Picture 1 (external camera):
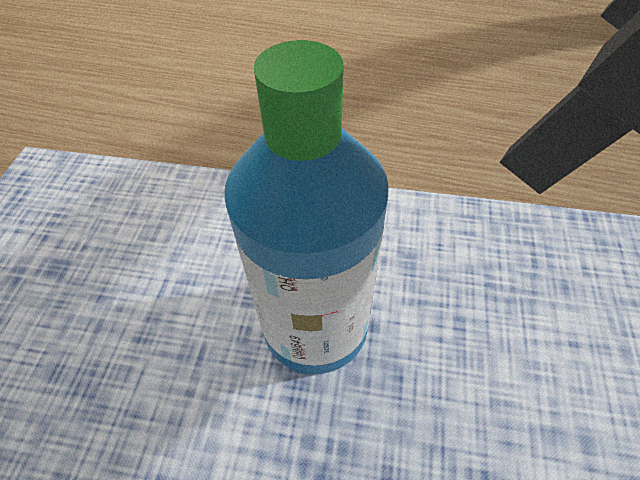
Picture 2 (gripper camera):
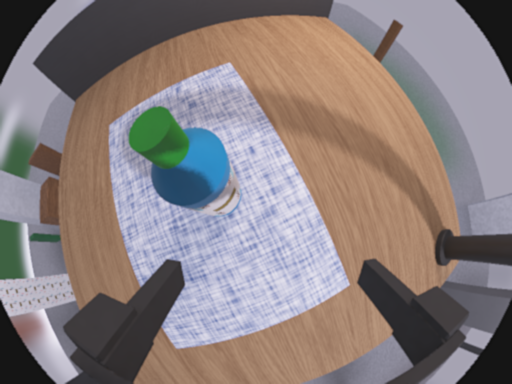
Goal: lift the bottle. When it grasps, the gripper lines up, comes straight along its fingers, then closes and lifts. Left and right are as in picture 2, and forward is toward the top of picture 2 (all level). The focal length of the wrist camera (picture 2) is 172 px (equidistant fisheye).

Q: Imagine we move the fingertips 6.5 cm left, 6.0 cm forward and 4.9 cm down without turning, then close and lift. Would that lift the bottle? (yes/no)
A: yes

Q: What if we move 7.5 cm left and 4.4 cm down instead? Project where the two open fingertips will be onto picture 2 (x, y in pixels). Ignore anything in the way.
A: [130, 248] and [231, 262]
